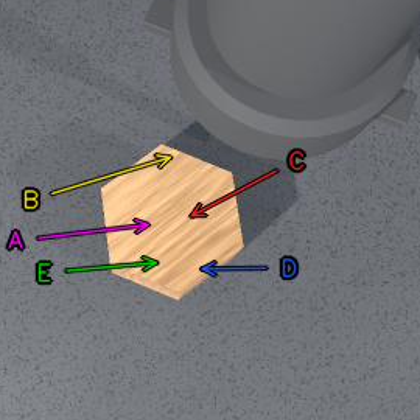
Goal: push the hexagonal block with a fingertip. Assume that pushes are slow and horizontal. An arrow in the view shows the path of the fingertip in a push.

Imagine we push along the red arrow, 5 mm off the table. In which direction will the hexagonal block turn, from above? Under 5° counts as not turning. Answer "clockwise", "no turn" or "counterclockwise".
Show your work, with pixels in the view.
The push goes from (276, 170) to (191, 215).
In the view, it goes mostly left.
The center of mass is at (170, 224). Projected to the push's height, it's at (168, 228).
The push's line passes through the center of mass.
Pushing left, through the center of mass, slides it with almost no turn.
Answer: no turn
